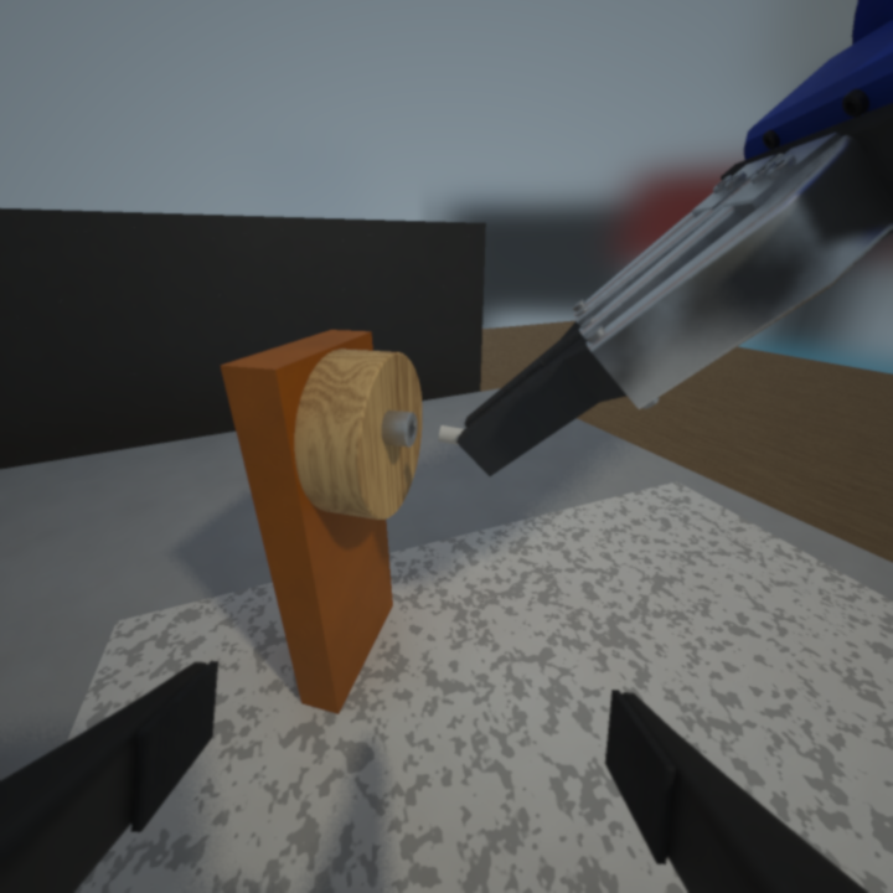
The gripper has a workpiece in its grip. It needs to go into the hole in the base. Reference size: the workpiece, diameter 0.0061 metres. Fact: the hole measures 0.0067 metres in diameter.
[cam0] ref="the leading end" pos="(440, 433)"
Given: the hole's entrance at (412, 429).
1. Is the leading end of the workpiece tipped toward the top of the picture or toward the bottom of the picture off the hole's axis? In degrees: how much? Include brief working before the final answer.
Leading end at (440, 433)
10 mm back along its center line: (467, 438)
If it were straight, that would be at (466, 436)
The difference has a component of 1.7 px toward the bottom of the picture
At about 2.74 px/mm, that's 1.7 / 2.74 = 0.6 mm
Its rear end leans asin(0.6 / 10) = 3° that way, so its leading end points toward the top of the picture
Answer: Up, 3°
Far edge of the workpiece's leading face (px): (441, 433)
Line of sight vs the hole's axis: 71°
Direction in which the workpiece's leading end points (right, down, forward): [-0.98, -0.17, 0.14]
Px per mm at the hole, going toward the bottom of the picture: 2.7
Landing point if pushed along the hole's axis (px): (415, 431)
